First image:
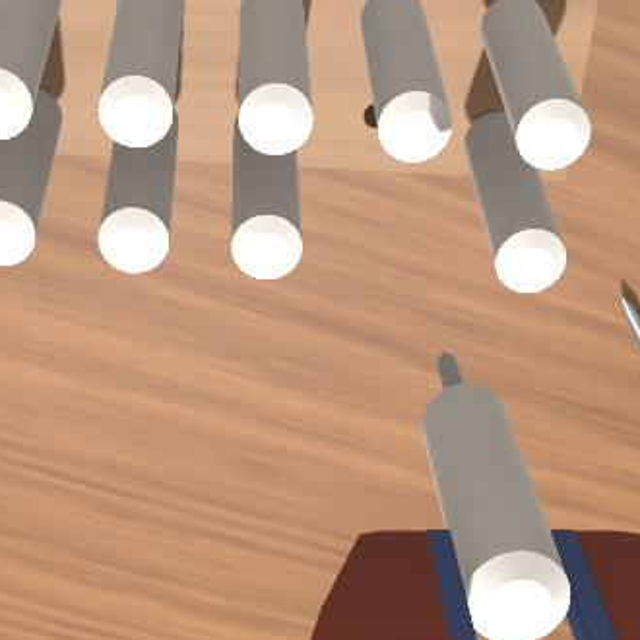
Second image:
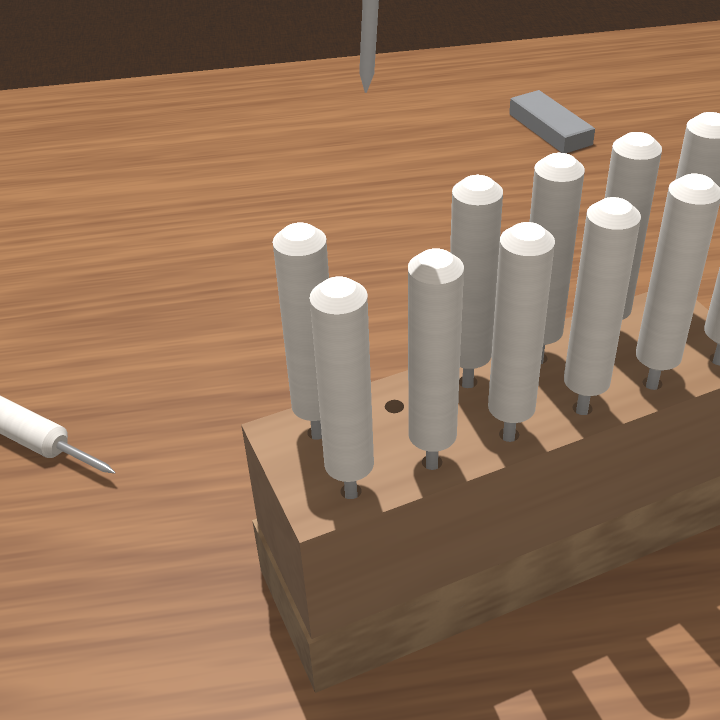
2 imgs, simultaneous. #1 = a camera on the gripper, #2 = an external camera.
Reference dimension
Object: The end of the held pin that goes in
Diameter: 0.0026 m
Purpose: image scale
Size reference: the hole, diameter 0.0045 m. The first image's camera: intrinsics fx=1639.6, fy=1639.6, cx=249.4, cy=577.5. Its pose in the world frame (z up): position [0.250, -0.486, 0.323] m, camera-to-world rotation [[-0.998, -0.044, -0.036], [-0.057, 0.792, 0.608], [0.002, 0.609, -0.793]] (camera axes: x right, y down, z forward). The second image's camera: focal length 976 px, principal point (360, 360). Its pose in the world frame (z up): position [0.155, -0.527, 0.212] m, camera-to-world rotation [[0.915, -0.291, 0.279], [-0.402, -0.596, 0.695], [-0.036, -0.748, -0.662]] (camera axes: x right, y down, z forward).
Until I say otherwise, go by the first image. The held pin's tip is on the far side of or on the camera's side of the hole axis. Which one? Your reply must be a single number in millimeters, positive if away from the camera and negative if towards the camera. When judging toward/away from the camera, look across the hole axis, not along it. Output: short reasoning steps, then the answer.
The first image: tip at (443, 352), hole at (376, 115)
The second image: tip at (365, 92), hole at (394, 406)
Let g be the gap along the axis, d the offset away from the first image's camera, and s the offset to the right in the first image
s ≈ 3.6 mm
In the first image it looks 31.3 mm out along the axis: 0.38 g + 0.93 d - 0.02 s = 31.3
In the second image it looks 55.4 mm out along the axis: 0.72 g + 0.53 d - 0.45 s = 55.4
Solving: g = 77.7 mm, d = 2.0 mm
=> 2.0
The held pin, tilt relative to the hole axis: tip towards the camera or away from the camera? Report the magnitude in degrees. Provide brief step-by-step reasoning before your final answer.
If it were straight, the held pin would be seen about 30° from end-on
It's seen about 21° from end-on
Its rear end leans 30 - 21 = 9° towards the camera, so its tip points away from the camera
=> 9° away
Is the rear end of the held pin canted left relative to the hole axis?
No
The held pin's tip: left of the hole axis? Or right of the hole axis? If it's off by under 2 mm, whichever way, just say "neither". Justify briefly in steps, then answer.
Tip at (443, 352), hole at (376, 115)
Gap along the axis ≈ 78.1 mm
Pushed straight in, it lands at (399, 122)
Its miss has a component of 21.5 px right
Scale that way ≈ 5.96 px/mm
Offset = 21.5 / 5.96 = 3.6 mm
=> Right
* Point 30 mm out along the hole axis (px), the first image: (388, 190)
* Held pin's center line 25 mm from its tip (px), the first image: (465, 426)
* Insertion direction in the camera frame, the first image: [0.00, -0.61, 0.79]
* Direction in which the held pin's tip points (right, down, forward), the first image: [0.00, -0.47, 0.88]
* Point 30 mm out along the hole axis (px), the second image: (392, 303)
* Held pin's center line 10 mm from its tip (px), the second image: (368, 41)
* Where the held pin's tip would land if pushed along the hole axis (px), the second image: (376, 409)
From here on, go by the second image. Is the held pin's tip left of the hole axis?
Yes
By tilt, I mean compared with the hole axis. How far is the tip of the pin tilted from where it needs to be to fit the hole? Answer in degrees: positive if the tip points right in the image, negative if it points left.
-4°
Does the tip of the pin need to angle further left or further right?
Further right
